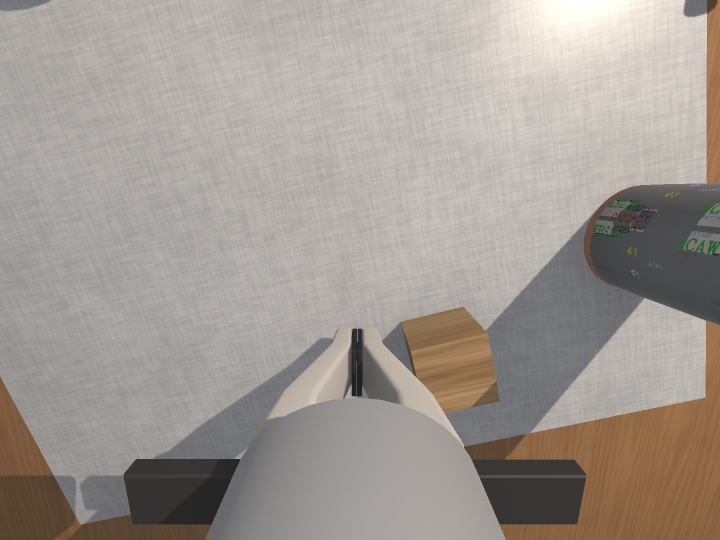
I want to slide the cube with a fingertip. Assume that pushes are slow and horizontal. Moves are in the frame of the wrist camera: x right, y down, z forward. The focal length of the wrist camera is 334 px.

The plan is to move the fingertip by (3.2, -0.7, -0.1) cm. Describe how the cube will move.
It slides, and turns clockwise by about 25° (seen from above).
